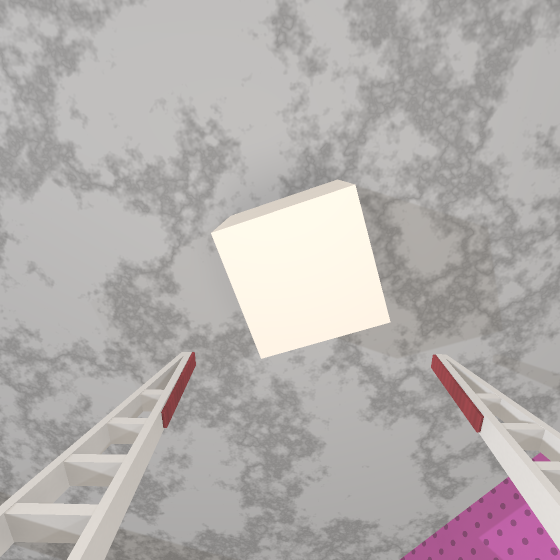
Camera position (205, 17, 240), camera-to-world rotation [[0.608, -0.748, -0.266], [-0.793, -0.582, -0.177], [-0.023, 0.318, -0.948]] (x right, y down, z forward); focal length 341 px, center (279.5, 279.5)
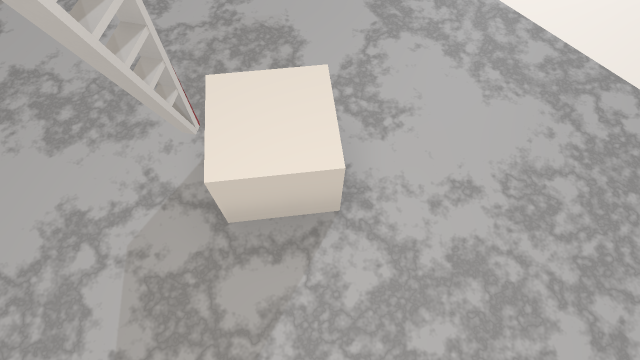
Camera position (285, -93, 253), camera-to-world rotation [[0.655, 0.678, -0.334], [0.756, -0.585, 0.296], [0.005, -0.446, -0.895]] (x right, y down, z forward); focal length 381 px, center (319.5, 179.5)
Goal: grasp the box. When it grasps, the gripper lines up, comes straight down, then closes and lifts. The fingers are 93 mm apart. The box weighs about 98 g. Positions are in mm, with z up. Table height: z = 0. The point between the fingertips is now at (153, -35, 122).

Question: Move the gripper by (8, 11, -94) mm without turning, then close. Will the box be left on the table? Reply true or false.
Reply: false

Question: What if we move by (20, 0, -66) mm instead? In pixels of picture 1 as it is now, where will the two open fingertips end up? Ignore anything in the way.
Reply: (244, 272) and (410, 272)

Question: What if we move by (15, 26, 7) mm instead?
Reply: (152, 300) and (417, 302)
